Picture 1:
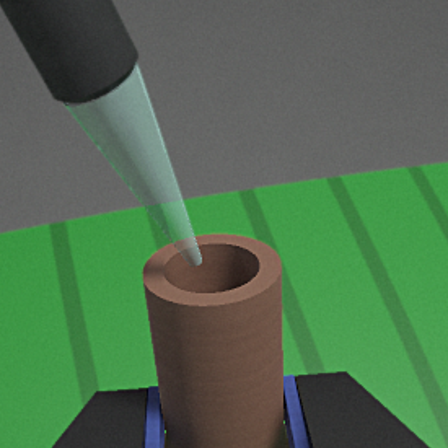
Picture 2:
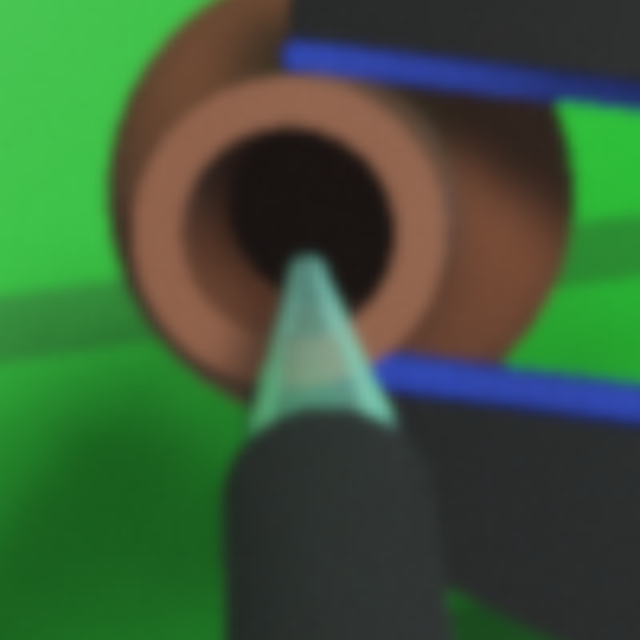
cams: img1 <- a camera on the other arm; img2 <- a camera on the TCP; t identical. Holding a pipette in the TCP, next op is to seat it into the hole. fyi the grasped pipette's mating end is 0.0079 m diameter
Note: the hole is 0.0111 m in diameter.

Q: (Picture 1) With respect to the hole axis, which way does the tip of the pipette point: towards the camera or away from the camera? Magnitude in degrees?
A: Away, 8°
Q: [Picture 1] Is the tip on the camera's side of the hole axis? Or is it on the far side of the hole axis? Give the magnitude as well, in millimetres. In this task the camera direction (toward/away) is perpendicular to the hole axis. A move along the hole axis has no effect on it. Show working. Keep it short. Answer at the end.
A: Tip at [195, 262], hole at [211, 267]
Gap along the axis ≈ 1.6 mm
Pushed straight in, it lands at [196, 273]
Its miss has a component of 5.5 px towards the camera
Scale that way ≈ 4.49 px/mm
Offset = 5.5 / 4.49 = 1.2 mm
Answer: Camera's side, 1.2 mm
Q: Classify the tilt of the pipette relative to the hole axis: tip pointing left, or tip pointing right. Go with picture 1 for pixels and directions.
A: Right
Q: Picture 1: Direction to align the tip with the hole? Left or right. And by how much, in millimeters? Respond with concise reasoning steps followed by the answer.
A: Tip at [195, 262], hole at [211, 267]
Gap along the axis ≈ 1.6 mm
Pushed straight in, it lands at [196, 273]
Its miss has a component of 15.2 px left
Scale that way ≈ 8.78 px/mm
Offset = 15.2 / 8.78 = 1.7 mm
Answer: Right, 1.7 mm
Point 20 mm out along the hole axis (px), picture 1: [198, 100]
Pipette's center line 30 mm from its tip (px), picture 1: [71, 30]
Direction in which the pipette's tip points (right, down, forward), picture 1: [0.36, 0.64, 0.68]
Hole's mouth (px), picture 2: [288, 233]
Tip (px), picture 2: [306, 271]
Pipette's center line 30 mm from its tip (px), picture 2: [330, 554]
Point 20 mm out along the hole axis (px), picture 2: [251, 261]
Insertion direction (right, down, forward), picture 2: [0.07, -0.26, 0.96]
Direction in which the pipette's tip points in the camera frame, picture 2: [-0.04, -0.56, 0.83]
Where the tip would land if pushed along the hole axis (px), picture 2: [309, 269]
